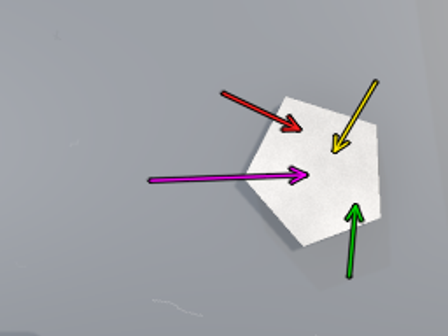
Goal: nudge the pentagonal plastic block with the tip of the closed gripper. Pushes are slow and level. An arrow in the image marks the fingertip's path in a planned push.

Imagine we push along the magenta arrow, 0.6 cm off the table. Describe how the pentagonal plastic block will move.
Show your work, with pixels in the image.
The push goes from (150, 180) to (305, 174).
In the image, it goes mostly right.
The center of mass is at (320, 174).
The push's line passes through the center of mass.
Pushing right, through the center of mass, slides it with almost no turn.
Answer: It slides along with almost no turn.
